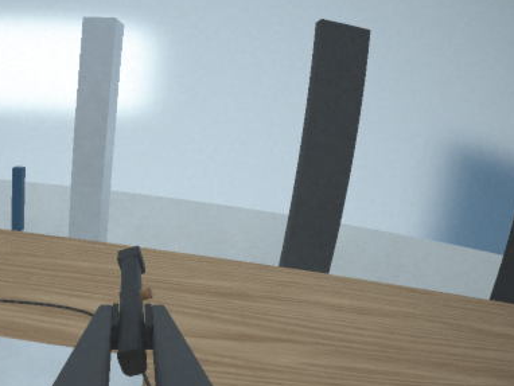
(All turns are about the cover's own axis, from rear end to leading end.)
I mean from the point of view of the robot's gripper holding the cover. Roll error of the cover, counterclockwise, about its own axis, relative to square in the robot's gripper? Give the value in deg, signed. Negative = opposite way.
17
